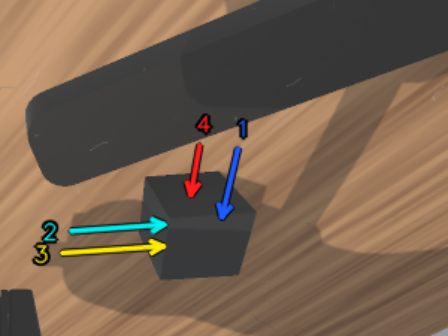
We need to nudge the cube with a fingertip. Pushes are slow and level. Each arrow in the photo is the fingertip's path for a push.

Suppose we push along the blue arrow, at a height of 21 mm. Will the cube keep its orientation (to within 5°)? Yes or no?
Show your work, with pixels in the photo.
The push goes from [237, 148] to [221, 217].
In the photo, it goes mostly down.
The center of mass is at [190, 224]. Projected to the push's height, it's at [195, 232].
The push's line passes right of the center of mass.
Pushing down, right of the center of mass, turns it clockwise.
Answer: No
